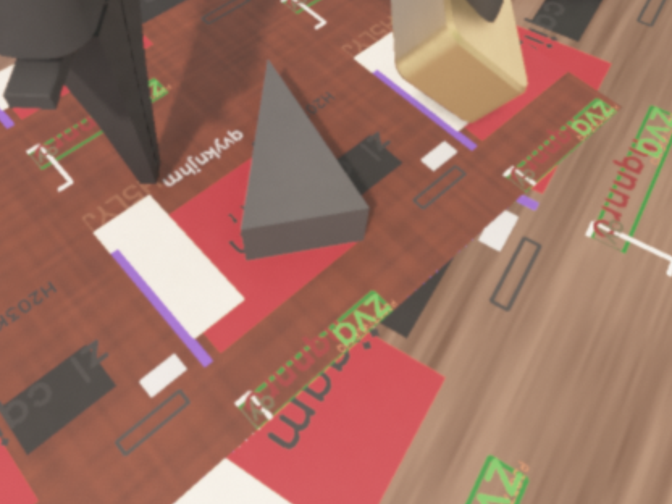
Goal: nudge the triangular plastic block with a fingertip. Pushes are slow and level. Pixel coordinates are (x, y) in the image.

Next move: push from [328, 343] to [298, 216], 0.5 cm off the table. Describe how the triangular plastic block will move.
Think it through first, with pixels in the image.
In the image, it goes mostly up.
The center of mass is at [291, 177]. Projected to the push's height, it's at [292, 188].
The push's line passes through the center of mass.
Pushing up, through the center of mass, slides it with almost no turn.
Answer: It slides along with almost no turn.
